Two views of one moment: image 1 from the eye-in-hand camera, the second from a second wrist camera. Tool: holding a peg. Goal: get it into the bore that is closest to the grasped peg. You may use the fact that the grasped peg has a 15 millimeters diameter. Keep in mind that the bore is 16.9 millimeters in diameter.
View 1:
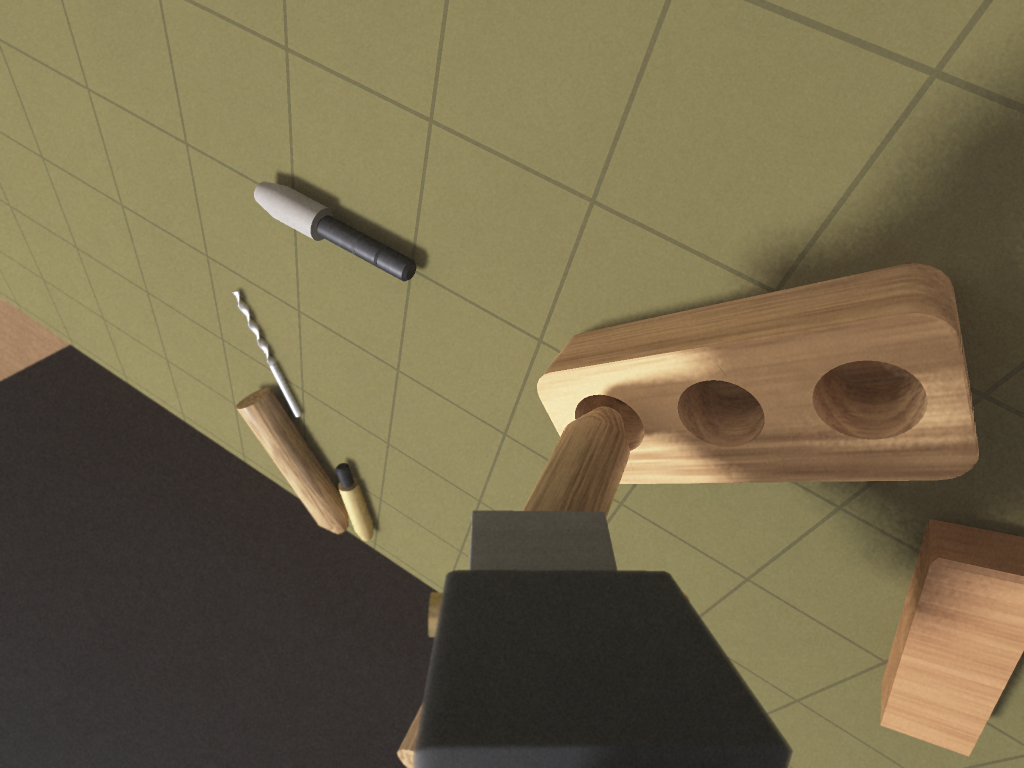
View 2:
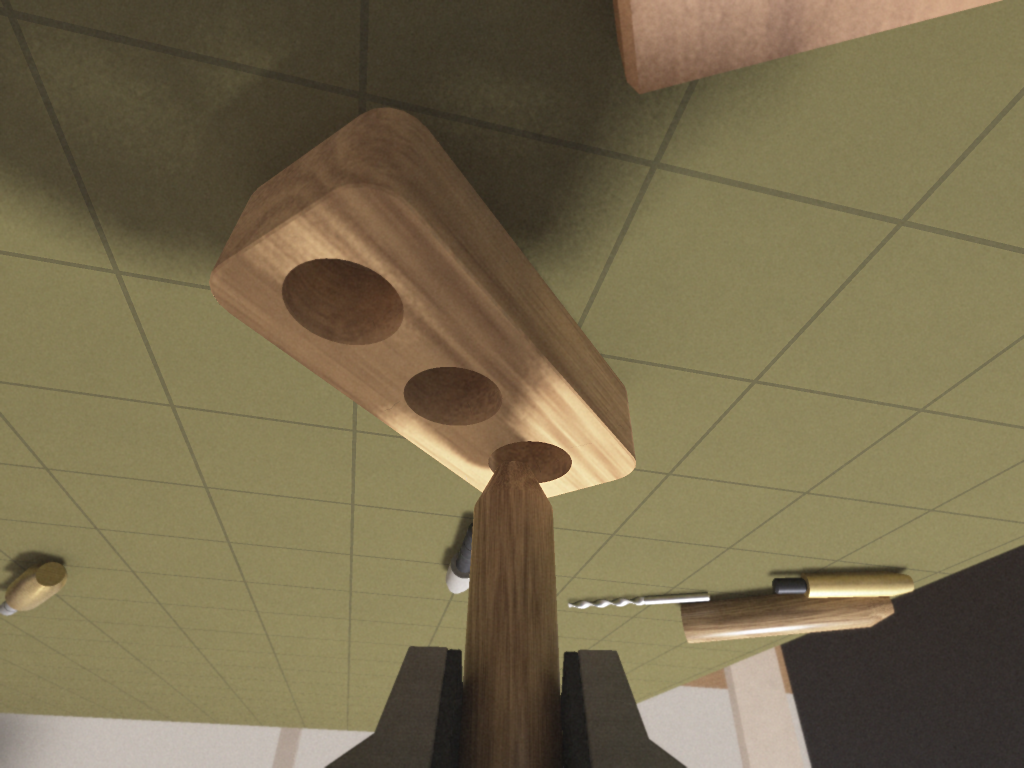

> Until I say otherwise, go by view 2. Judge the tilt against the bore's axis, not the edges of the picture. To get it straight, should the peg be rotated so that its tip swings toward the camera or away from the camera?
Toward the camera

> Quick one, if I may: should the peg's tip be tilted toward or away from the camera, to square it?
Toward

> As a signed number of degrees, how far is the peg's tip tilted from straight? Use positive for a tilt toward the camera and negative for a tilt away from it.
-4°

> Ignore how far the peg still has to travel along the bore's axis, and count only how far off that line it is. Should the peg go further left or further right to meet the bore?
right

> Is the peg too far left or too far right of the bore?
left

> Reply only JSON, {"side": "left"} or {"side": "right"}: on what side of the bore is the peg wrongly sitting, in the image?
{"side": "left"}
